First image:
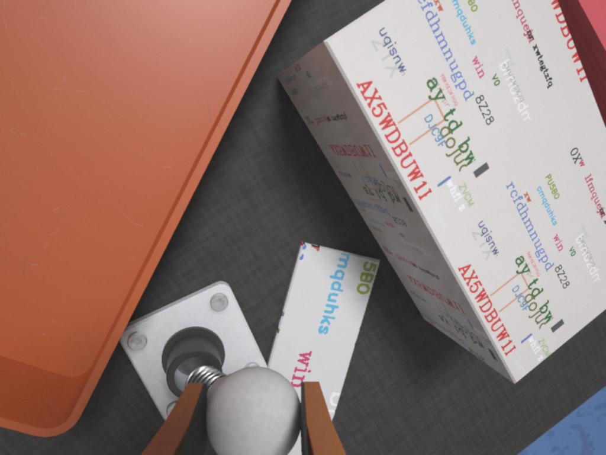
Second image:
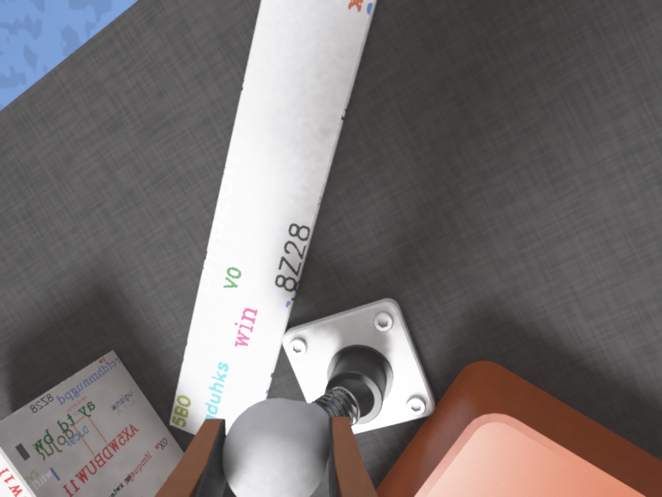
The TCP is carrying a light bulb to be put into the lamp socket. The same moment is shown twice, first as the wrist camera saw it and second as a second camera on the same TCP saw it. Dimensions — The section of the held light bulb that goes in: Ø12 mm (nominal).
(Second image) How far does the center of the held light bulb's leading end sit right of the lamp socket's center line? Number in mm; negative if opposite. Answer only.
-1.6

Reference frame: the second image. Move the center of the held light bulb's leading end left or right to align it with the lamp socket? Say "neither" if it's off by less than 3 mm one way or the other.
neither

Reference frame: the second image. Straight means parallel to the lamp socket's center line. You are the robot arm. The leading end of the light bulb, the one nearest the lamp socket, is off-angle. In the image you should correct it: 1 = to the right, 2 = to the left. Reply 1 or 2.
2

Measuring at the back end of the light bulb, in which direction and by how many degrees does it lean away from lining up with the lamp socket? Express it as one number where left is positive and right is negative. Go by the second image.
+28°

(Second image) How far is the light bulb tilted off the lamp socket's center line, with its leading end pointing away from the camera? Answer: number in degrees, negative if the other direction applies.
-11

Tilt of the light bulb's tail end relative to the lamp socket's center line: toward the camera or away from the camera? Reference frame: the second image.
away

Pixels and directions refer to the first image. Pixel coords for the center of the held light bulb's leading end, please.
(200, 382)

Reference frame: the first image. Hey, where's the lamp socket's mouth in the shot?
(194, 375)

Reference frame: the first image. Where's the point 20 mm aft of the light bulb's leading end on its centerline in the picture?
(238, 406)

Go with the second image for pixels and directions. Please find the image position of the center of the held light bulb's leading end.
(345, 404)

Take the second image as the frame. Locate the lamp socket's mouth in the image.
(353, 398)

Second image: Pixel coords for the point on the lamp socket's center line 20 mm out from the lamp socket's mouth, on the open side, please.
(341, 438)

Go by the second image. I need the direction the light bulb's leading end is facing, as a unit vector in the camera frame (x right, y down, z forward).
[0.66, -0.20, 0.72]

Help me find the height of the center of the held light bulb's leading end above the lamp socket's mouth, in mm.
4.2

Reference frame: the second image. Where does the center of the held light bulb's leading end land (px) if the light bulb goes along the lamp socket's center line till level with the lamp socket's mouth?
(348, 397)

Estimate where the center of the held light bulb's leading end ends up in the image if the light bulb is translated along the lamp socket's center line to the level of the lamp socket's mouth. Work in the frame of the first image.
(199, 376)

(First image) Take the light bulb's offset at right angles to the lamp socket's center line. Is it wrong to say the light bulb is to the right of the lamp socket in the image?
No

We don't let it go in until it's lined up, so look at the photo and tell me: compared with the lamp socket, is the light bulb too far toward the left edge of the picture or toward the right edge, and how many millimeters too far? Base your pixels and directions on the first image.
Toward the right edge, 1.6 mm
